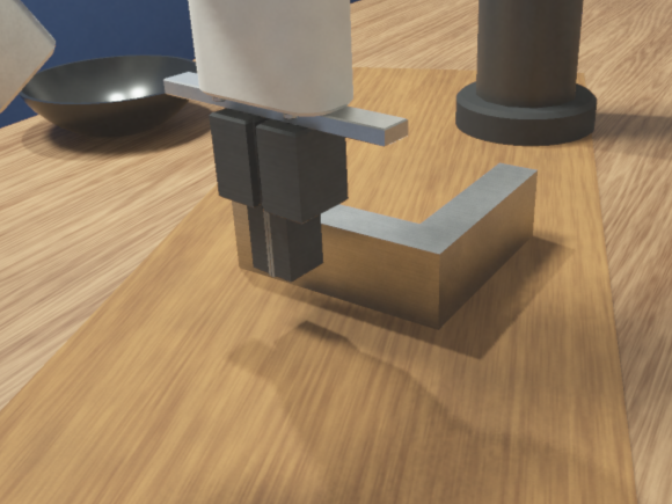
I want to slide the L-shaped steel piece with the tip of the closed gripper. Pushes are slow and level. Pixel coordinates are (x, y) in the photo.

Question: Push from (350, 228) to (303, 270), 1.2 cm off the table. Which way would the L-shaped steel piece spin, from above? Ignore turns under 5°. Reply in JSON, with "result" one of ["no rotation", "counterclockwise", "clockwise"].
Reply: {"result": "counterclockwise"}
